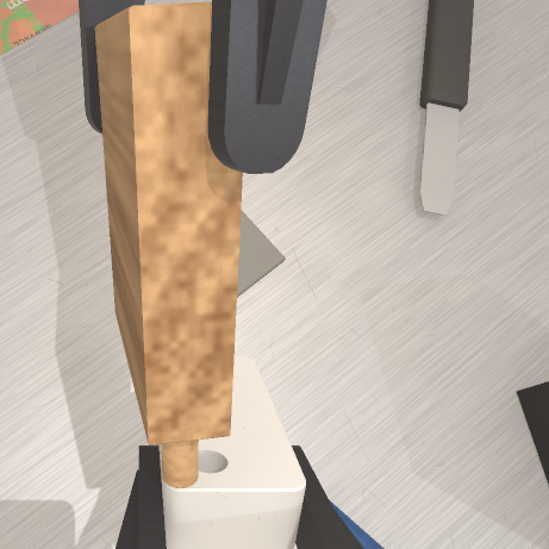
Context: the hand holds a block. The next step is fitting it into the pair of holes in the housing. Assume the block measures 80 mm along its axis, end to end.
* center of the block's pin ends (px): (163, 423)
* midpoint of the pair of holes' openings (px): (199, 411)
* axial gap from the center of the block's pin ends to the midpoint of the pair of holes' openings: 1.0 mm
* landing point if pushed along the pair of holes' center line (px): (163, 426)
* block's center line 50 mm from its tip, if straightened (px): (169, 202)
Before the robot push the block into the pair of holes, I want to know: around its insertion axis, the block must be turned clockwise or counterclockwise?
Clockwise
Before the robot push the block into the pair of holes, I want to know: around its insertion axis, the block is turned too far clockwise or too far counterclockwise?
Too far counterclockwise
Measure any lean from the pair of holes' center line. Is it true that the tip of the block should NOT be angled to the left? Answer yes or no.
no
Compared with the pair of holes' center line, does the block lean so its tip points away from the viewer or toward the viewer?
away
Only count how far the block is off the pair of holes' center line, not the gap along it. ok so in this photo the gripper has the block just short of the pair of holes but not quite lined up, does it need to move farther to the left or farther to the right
farther to the right
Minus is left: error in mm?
-8.4 mm
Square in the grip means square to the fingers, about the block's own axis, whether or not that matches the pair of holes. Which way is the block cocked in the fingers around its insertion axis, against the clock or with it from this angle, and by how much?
With the clock, 11°
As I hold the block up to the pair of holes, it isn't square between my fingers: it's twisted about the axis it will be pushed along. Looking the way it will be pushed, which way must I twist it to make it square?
Counterclockwise
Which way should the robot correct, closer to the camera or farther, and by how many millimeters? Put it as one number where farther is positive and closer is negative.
+7.5 mm
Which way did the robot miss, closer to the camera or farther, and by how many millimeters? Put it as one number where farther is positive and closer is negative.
-7.5 mm
